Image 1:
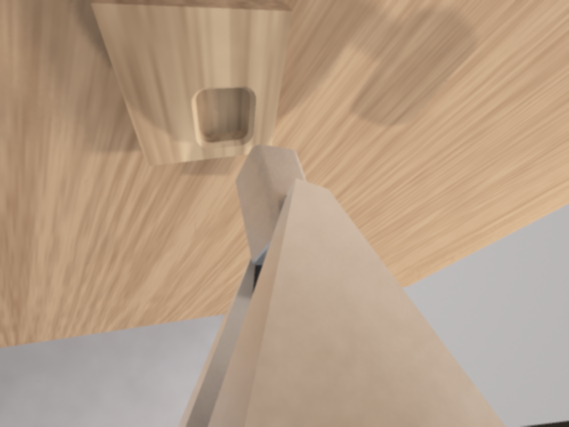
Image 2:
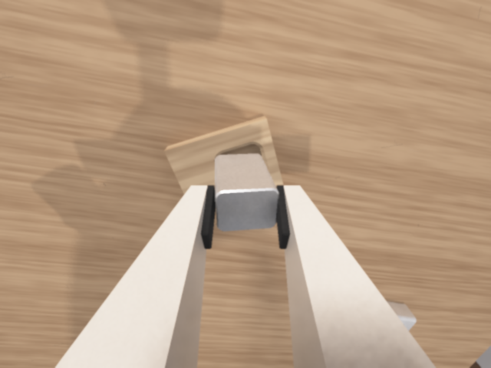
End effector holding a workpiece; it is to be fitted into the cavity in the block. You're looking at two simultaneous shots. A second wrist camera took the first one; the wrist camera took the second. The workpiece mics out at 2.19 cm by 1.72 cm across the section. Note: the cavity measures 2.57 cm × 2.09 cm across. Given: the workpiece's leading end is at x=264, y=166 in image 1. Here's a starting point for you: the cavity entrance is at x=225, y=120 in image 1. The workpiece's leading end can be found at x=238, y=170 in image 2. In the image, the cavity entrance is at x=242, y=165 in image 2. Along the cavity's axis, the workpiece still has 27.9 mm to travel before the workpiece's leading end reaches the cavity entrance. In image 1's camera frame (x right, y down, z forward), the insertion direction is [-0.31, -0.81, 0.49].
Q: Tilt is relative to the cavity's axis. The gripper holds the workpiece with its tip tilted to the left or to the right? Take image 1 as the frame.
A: The tip is tilted to the right.

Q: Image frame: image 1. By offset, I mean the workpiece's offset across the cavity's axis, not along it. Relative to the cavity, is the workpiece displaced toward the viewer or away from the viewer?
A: Away from the viewer

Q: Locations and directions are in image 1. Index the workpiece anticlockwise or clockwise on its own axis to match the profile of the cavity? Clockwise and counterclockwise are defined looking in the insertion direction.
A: Anticlockwise

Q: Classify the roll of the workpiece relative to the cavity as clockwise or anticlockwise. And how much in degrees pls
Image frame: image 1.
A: Clockwise, 17°

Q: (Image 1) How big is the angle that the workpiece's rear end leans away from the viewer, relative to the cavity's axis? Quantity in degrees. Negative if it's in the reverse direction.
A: 2

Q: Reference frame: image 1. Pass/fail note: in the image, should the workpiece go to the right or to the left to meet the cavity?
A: To the left

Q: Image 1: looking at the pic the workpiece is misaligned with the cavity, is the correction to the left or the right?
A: to the left

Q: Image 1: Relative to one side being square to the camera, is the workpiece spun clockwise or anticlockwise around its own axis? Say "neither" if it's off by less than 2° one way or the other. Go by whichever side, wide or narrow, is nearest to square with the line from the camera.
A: Clockwise
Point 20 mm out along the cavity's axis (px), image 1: x=236, y=155
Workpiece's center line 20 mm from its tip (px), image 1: x=277, y=213
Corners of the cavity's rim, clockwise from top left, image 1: x=195, y=92, x=252, y=90, x=248, y=141, x=201, y=146
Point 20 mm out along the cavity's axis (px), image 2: x=243, y=179
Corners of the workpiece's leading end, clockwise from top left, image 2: x=215, y=155, x=261, y=154, x=259, y=184, x=217, y=186
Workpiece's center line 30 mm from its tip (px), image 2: x=246, y=205
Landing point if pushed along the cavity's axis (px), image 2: x=237, y=152
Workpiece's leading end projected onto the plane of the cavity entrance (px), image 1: x=246, y=117
